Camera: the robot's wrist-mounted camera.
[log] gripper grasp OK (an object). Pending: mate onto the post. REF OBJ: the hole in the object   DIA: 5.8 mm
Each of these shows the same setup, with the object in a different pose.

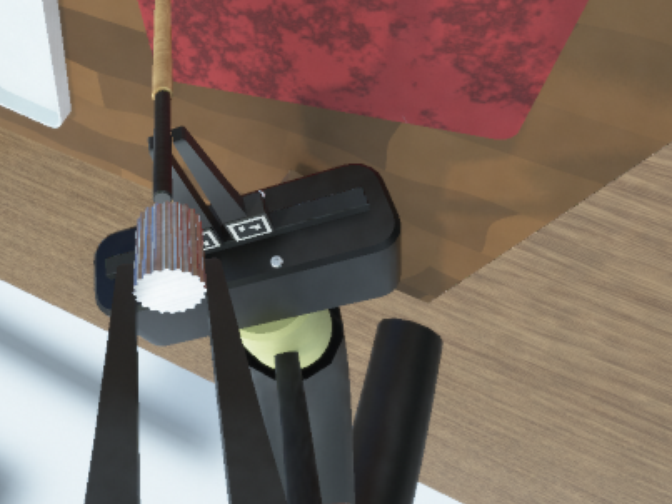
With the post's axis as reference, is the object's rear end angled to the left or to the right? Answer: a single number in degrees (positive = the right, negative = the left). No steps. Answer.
0
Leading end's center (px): (169, 224)

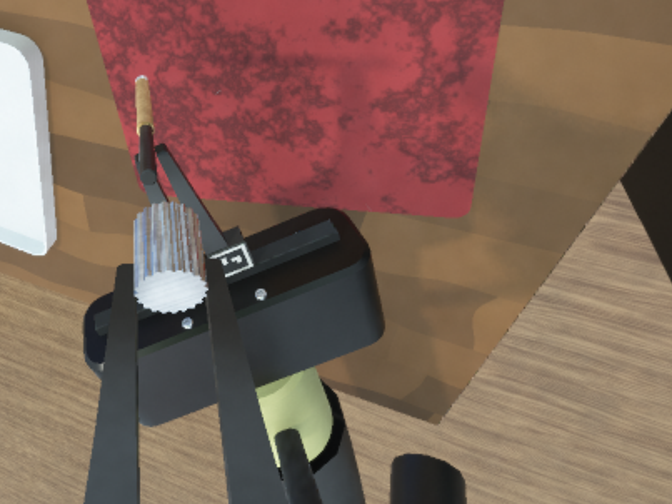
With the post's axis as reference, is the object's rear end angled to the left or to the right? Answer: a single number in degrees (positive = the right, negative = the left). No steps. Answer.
-2
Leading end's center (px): (166, 224)

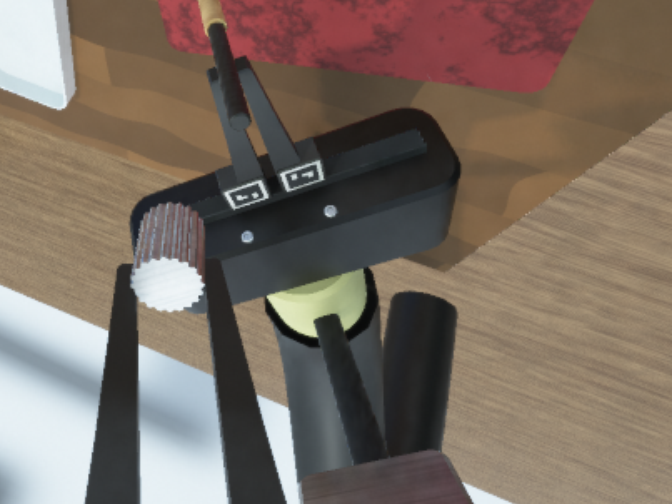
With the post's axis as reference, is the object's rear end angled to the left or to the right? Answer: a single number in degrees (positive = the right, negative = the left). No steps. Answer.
-5
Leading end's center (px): (172, 228)

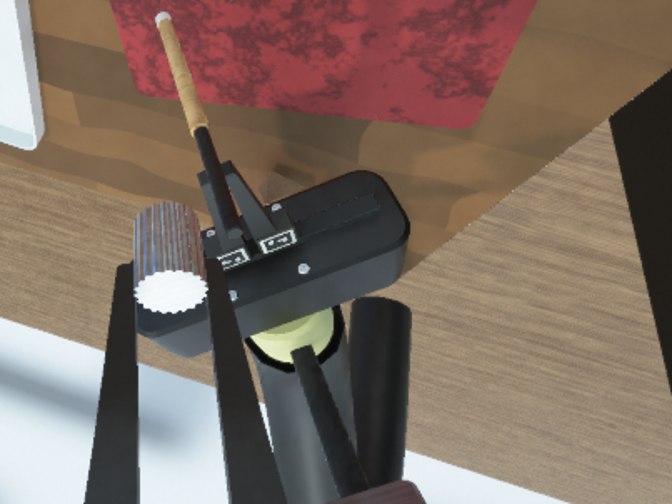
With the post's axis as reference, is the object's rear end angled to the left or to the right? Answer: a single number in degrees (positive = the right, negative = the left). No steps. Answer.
-6
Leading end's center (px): (166, 224)

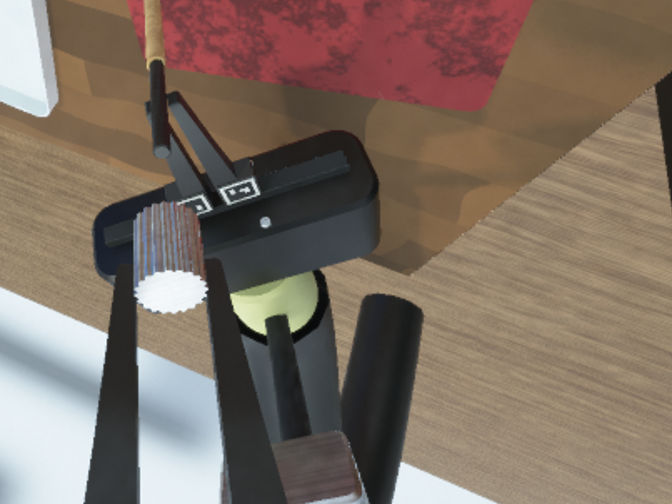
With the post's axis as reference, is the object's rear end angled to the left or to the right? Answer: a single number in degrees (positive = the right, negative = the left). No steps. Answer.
0
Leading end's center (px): (166, 224)

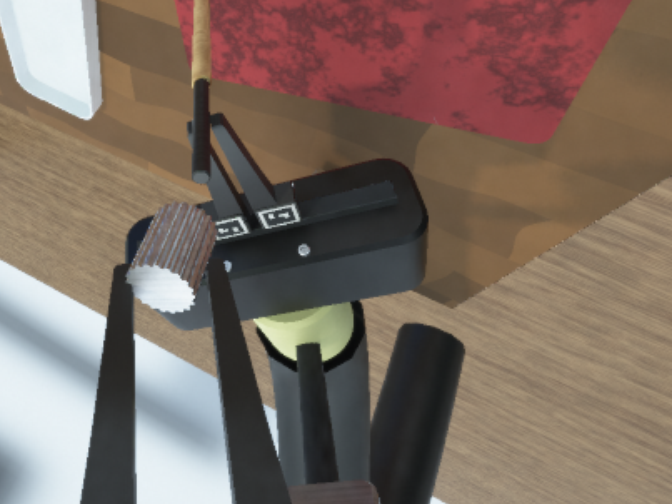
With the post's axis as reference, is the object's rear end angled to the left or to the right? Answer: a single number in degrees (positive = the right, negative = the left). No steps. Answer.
-15
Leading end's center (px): (186, 225)

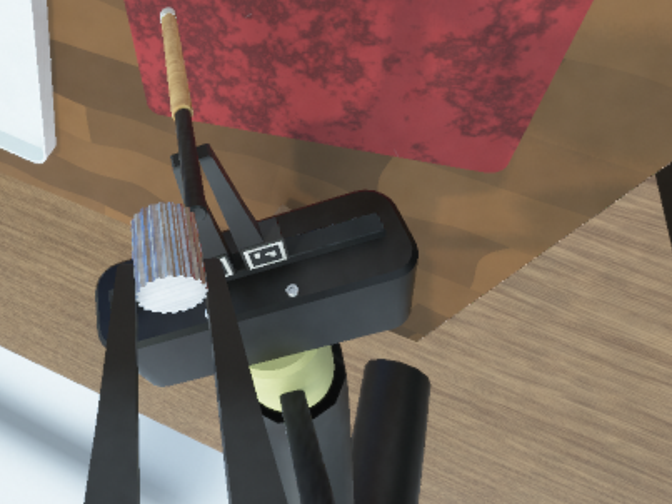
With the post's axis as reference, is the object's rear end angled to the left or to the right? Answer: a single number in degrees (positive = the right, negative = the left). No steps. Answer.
2
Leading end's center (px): (163, 222)

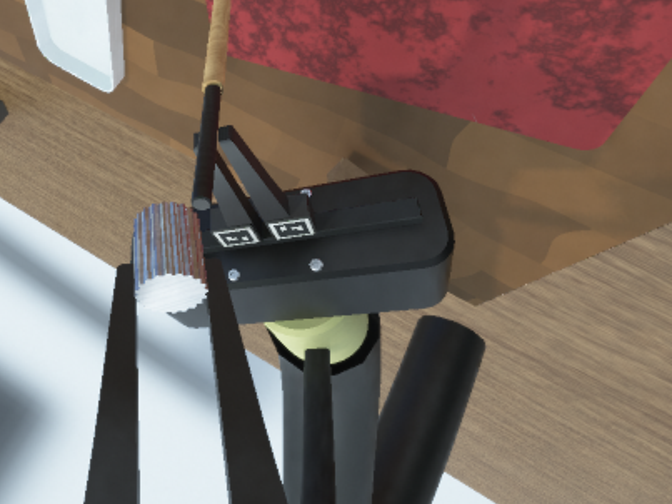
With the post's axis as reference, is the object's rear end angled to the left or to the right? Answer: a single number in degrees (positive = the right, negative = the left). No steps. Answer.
10
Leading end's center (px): (166, 223)
